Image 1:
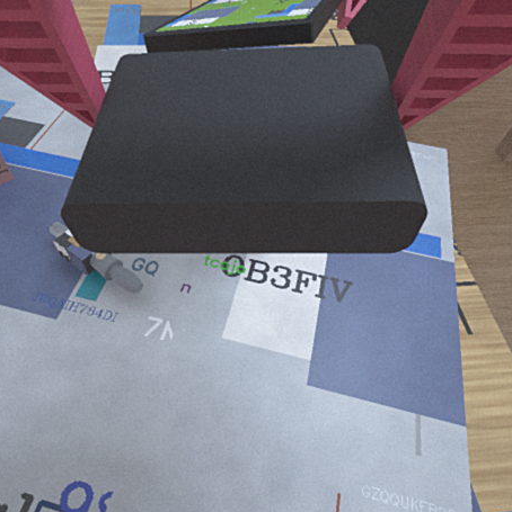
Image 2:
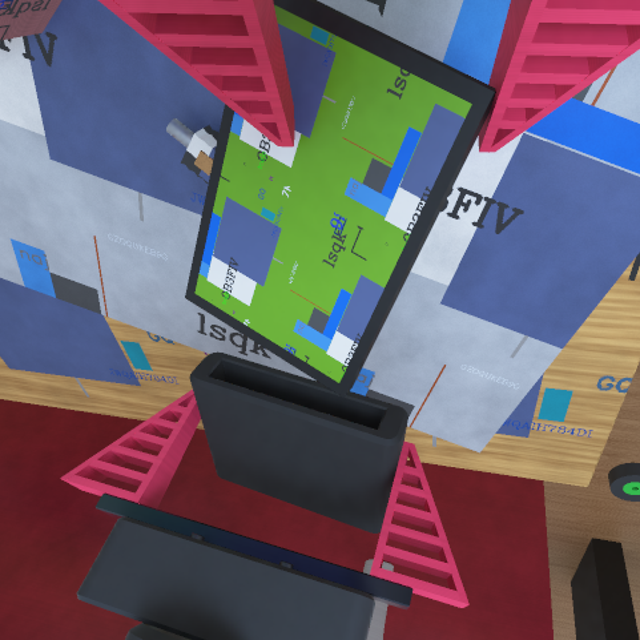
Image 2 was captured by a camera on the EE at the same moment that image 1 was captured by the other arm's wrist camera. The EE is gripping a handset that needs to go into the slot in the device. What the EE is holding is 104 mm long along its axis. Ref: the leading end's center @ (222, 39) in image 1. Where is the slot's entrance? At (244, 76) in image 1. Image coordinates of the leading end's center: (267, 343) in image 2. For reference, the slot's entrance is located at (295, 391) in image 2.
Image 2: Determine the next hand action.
Swing the handset's tail end 20° left and 3° to the near side, pivoting on its leading end. Roll it 7° counterclockwise, as seen from its tail end. Move the handset 8.8 mm right and 3.6 mm to the near side. Then slide it straight in.
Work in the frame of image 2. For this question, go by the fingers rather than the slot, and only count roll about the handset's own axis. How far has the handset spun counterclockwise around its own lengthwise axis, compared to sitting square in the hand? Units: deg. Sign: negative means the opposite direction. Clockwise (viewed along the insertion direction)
-22
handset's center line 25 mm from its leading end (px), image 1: (241, 24)
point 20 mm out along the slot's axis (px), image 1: (246, 47)
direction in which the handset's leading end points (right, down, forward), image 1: [-0.32, 0.67, -0.67]
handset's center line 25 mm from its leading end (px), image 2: (286, 287)
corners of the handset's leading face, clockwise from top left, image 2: (187, 299), (198, 294), (349, 388), (342, 396)
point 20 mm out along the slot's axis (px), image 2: (292, 355)
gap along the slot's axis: 24.0 mm
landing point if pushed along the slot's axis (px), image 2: (272, 387)
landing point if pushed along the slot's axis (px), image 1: (218, 73)
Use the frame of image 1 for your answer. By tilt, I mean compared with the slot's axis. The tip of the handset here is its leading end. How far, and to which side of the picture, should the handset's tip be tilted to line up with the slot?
17° to the right
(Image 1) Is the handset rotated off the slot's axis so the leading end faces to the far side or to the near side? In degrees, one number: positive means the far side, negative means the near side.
-11
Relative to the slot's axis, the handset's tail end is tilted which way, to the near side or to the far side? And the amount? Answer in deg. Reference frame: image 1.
far side, 11°
